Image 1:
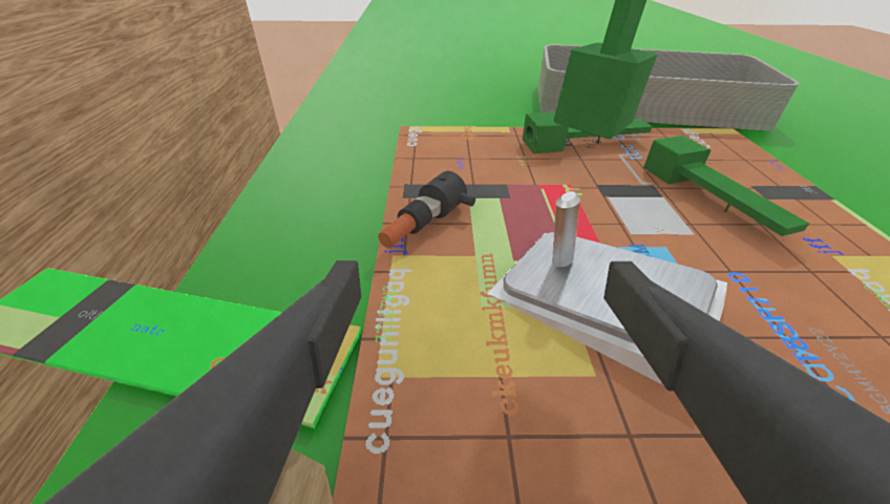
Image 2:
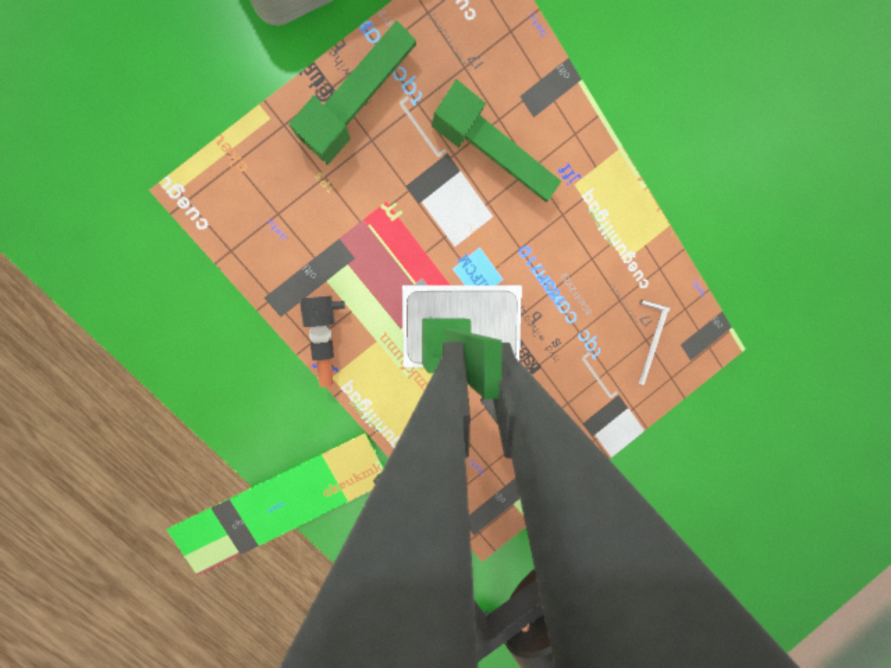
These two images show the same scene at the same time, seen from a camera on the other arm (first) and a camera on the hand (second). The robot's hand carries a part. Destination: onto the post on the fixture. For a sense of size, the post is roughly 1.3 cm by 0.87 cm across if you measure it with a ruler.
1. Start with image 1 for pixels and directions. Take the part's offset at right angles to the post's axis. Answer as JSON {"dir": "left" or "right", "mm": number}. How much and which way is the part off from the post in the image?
{"dir": "right", "mm": 6.3}
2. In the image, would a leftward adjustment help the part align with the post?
Yes
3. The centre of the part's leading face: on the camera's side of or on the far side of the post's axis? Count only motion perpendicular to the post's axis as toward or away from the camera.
Camera's side
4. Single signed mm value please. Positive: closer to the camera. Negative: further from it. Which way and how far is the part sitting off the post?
4.4
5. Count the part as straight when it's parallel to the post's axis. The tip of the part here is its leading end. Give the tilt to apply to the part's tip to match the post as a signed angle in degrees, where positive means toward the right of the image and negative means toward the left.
+10.6°
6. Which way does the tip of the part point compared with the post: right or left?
Left
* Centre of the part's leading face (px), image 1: [593, 122]
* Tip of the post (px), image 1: [568, 196]
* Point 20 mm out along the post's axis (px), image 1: [572, 148]
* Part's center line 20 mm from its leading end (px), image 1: [612, 60]
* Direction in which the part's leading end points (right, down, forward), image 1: [-0.08, 0.79, 0.60]
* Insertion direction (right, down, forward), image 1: [0.10, 0.82, 0.57]
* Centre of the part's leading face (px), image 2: [441, 342]
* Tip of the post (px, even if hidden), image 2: [430, 330]
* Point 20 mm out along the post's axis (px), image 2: [428, 335]
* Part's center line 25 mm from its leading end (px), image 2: [449, 346]
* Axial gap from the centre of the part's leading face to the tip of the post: 31.3 mm
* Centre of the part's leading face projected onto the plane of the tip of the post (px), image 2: [442, 334]
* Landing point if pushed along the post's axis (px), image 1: [584, 202]
